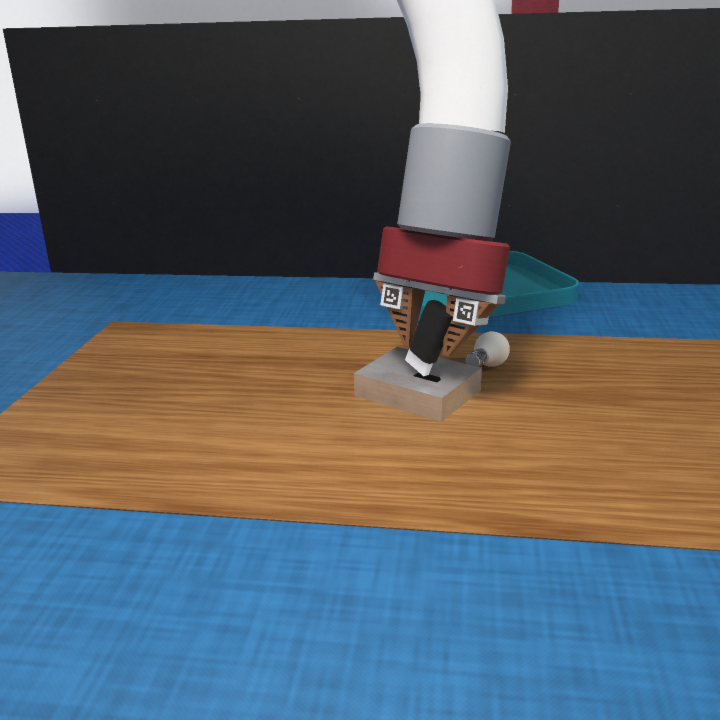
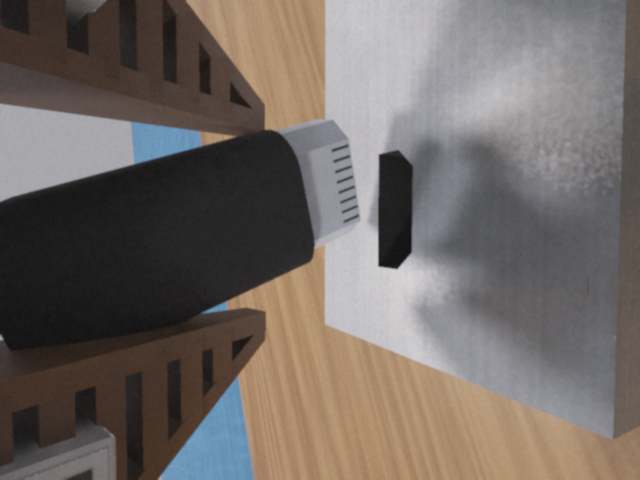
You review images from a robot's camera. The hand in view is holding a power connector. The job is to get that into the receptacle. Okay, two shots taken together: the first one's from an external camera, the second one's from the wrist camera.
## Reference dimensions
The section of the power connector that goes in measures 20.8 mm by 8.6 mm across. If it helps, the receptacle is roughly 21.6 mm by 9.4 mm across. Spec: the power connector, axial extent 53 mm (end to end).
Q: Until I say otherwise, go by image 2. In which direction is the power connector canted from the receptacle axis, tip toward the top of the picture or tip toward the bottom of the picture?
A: Up
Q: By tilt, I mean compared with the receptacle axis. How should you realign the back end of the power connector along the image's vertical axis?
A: Tilt it up
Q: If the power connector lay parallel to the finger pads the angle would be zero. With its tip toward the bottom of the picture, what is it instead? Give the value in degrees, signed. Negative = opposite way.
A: -19.9
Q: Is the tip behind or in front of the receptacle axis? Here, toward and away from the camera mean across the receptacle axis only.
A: Behind
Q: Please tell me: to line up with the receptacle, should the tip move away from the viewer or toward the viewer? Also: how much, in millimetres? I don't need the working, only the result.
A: 5.1 mm toward
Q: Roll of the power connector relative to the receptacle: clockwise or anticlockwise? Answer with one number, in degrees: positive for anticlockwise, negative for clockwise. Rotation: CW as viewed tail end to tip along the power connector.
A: -12.2
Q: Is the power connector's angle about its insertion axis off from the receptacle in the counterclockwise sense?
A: No.
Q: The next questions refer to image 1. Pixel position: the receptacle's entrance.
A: (427, 377)
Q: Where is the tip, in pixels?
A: (418, 367)
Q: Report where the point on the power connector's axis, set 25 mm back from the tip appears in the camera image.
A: (428, 340)
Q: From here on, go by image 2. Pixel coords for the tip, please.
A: (340, 178)
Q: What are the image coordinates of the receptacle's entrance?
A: (394, 210)
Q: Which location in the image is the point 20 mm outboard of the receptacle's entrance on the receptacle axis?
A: (296, 207)
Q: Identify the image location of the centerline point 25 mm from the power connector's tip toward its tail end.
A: (212, 225)
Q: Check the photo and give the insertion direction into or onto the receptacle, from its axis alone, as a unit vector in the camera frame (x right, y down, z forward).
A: [0.86, -0.02, 0.51]
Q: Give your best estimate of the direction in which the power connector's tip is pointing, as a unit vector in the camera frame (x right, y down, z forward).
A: [0.81, -0.36, 0.47]
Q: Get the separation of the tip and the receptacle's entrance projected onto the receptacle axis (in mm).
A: 8.7
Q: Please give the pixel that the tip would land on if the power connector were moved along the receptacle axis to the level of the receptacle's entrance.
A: (378, 180)
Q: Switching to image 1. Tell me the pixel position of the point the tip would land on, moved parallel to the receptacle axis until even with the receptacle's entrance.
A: (418, 377)
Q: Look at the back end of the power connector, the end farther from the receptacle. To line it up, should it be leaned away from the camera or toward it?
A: Away
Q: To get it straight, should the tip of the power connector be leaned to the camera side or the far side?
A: Lean it 10.1° to the camera side.
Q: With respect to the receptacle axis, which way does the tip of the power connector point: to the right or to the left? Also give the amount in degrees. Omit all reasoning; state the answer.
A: 17.2° left
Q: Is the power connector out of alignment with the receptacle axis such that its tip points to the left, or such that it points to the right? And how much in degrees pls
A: 17.2° left
